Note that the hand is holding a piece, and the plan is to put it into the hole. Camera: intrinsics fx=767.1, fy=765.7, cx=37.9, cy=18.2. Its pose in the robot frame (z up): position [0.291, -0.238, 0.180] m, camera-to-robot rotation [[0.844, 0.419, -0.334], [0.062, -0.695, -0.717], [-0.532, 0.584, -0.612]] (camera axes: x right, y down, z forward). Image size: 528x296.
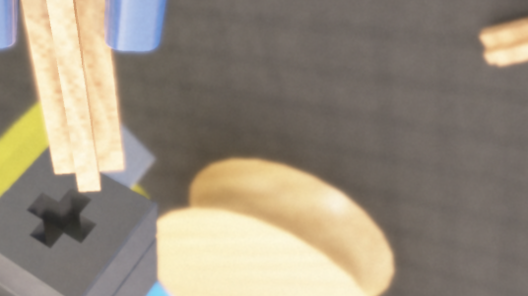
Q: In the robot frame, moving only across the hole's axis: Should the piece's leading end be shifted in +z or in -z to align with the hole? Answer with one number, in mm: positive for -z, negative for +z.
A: -0.3
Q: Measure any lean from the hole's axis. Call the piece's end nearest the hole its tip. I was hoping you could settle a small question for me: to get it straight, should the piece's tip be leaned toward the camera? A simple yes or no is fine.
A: No
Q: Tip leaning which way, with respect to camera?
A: Toward the camera.
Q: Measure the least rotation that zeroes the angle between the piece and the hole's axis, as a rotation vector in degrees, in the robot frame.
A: [1, 0, -3]
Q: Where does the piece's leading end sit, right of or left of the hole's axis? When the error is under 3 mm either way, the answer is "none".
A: right
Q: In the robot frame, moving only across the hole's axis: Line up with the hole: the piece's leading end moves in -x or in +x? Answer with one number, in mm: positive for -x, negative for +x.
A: 6.0
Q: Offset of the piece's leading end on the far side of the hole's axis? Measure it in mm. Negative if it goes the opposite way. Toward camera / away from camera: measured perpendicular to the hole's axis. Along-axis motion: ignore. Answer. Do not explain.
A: -3.4
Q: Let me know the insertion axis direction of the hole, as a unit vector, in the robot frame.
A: [0.20, -0.98, -0.01]
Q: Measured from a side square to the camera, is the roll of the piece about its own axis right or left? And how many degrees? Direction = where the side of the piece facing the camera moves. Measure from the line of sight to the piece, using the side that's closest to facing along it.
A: 6° left
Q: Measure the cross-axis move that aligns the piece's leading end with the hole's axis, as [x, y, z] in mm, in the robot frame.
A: [-6.0, -1.2, 0.3]
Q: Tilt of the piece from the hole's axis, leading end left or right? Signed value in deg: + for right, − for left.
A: 2
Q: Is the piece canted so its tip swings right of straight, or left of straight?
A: Right
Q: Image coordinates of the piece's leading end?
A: [89, 163]
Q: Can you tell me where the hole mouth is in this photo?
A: [61, 217]
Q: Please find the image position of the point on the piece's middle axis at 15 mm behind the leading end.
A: [77, 85]
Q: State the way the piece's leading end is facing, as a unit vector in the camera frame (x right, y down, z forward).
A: [0.14, 0.78, 0.61]
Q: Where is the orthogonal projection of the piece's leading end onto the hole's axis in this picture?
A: [50, 149]
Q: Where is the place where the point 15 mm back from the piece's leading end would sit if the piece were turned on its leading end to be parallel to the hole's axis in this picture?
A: [81, 88]
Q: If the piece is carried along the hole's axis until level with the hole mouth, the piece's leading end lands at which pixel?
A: [96, 231]
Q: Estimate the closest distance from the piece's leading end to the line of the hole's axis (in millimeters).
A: 6.2
